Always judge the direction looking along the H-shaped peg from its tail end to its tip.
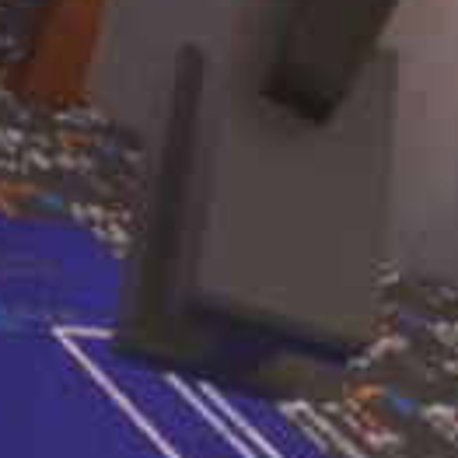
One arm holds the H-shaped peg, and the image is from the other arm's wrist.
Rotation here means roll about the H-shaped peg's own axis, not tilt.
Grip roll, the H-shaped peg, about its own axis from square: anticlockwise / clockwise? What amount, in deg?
anticlockwise, 8.4 degrees

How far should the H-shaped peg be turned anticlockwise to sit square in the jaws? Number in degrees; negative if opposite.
-8.4
